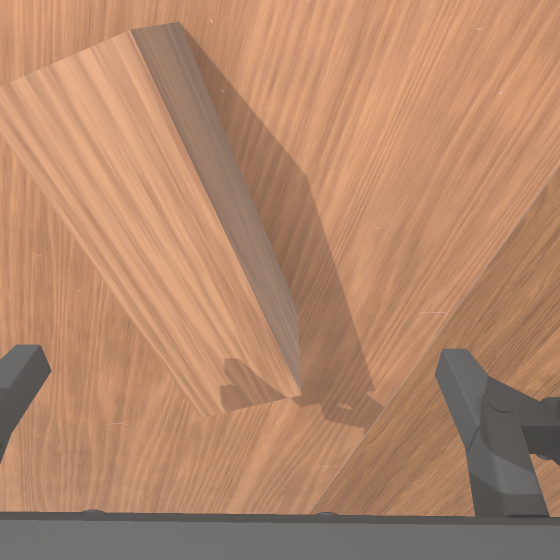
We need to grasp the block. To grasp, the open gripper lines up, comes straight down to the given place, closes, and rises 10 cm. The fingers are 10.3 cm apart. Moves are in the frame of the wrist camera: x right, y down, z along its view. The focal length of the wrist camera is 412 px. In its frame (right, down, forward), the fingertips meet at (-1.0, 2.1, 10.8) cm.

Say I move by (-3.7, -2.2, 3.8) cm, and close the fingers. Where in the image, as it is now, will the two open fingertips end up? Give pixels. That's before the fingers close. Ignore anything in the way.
(2, 277) and (292, 279)

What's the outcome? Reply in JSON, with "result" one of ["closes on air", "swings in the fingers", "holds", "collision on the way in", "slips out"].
{"result": "closes on air"}

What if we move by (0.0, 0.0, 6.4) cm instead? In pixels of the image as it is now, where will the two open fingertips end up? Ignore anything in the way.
(133, 329) and (379, 331)

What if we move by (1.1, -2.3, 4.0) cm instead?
(140, 274) and (426, 277)
